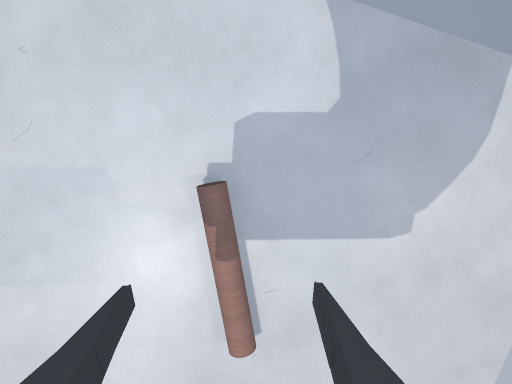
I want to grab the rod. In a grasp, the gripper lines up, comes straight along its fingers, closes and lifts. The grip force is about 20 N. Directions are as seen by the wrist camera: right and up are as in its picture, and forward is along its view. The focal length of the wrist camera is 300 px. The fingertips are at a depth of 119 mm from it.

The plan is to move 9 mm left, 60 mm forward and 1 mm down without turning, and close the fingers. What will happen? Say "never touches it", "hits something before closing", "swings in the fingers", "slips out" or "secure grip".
secure grip

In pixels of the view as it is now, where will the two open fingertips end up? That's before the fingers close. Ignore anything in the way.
[158, 262] and [278, 261]

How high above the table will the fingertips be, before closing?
6 mm
